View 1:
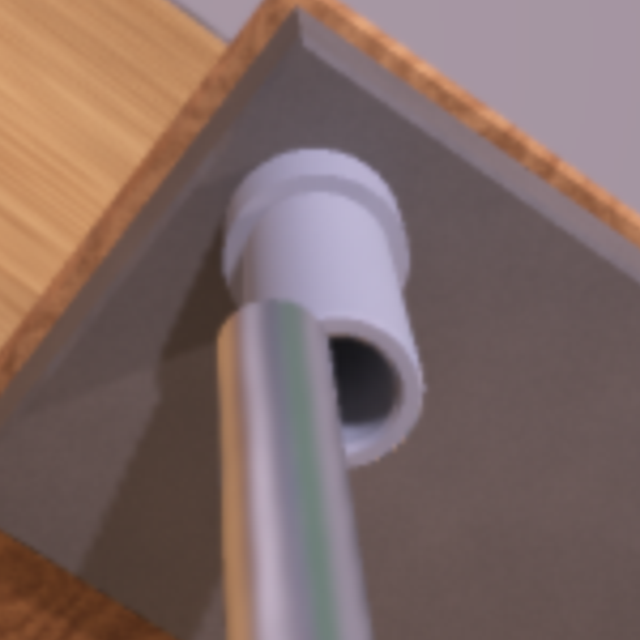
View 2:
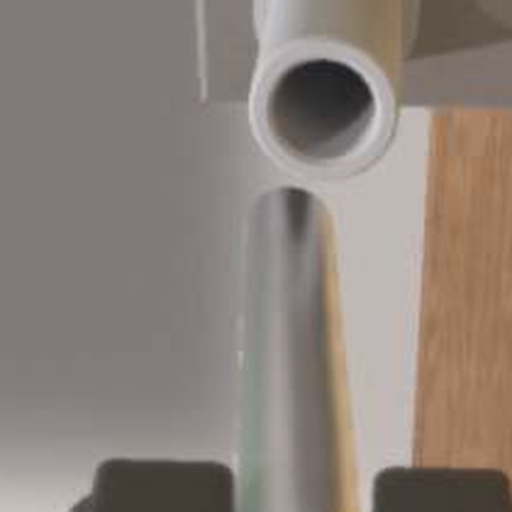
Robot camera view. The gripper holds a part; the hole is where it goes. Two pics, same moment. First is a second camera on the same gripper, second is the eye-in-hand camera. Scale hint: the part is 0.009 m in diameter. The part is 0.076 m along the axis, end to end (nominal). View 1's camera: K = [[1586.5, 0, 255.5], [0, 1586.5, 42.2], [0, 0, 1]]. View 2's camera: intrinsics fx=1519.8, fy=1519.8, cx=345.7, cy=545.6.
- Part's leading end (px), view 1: (272, 348)
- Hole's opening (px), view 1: (335, 394)
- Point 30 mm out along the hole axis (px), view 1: (366, 606)
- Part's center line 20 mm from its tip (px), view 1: (287, 508)
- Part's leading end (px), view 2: (288, 229)
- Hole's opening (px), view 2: (324, 112)
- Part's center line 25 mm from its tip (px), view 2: (291, 337)
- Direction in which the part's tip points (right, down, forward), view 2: [-0.04, -0.55, 0.84]
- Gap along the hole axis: 7.4 mm
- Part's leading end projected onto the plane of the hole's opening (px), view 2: (293, 197)
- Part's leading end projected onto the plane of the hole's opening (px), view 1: (270, 308)
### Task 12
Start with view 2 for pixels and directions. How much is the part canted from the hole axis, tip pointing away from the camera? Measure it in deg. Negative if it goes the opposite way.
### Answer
5.2
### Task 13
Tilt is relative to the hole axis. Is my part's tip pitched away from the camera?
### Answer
Yes.
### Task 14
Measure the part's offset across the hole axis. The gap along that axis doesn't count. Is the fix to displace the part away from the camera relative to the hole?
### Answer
No
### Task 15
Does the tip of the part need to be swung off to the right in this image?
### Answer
Yes.
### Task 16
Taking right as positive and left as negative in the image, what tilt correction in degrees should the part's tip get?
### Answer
3.8°
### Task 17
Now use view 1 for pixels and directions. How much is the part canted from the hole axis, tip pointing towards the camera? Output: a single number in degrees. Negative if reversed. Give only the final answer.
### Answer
6.4
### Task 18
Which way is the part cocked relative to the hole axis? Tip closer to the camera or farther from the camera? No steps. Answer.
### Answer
Closer
